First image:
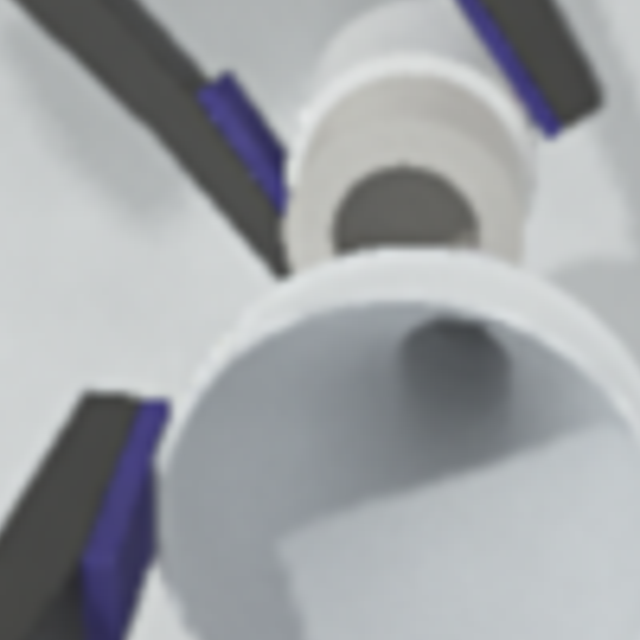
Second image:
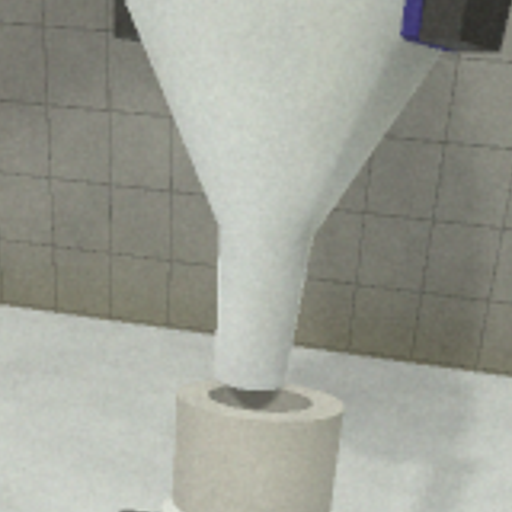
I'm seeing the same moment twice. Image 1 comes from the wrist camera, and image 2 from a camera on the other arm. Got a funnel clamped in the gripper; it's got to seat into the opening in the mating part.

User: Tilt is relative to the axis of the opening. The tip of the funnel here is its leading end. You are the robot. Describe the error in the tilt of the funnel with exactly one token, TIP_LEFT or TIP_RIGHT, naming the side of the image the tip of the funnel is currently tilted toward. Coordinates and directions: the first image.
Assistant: TIP_RIGHT
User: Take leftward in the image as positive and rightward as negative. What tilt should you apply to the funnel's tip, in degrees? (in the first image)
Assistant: 4.1°
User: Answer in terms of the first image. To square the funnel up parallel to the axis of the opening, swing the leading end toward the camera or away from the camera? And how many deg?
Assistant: toward, 2.9 degrees
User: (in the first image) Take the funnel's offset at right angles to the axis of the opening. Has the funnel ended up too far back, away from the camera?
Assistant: Yes
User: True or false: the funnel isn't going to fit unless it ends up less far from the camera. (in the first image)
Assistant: True
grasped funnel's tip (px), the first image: (470, 299)
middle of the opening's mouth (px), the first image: (405, 237)
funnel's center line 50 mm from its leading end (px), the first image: (420, 498)
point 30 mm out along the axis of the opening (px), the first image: (389, 354)
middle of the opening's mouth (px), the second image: (260, 398)
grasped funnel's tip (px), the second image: (250, 379)
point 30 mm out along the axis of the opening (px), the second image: (280, 181)
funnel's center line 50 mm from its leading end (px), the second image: (289, 9)
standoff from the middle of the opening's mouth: 0.6 mm
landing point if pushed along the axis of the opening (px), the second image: (250, 383)
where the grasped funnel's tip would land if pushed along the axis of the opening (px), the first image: (470, 297)
